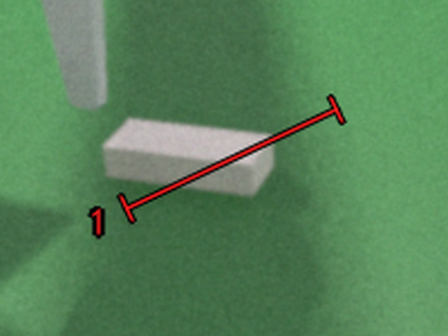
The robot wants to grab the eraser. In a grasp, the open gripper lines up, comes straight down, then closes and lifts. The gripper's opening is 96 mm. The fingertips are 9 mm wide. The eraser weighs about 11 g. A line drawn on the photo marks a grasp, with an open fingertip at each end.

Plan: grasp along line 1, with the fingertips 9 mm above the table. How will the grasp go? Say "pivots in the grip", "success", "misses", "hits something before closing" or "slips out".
slips out
